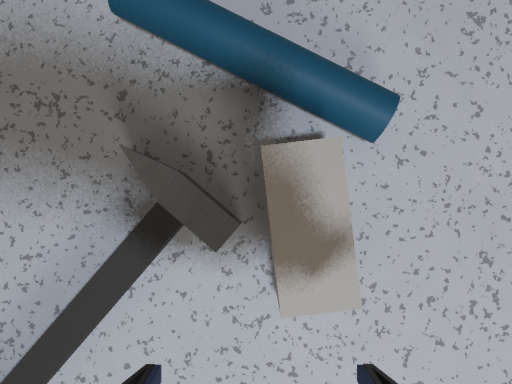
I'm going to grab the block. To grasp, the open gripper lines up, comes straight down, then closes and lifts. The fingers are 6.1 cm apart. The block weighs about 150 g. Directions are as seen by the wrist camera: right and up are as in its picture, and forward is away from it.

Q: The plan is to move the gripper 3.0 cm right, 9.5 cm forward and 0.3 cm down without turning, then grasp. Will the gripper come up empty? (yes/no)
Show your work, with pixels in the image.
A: Open fingertips: (256, 294) and (360, 294)
Their height above the table: 2.2 cm
Way in: clear.
The fingers overlap it by 1.9 cm from their tips.
Width at the pads: 4.3 cm
Once gripped, the pads press on it head-on.
Weight: about 150 g
Center of mass: (305, 223), 4.2 cm horizontally from the middle of where it's gripped
The pads can hold that.
Answer: no

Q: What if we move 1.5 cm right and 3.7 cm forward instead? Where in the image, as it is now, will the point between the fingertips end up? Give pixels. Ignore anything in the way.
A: (294, 326)
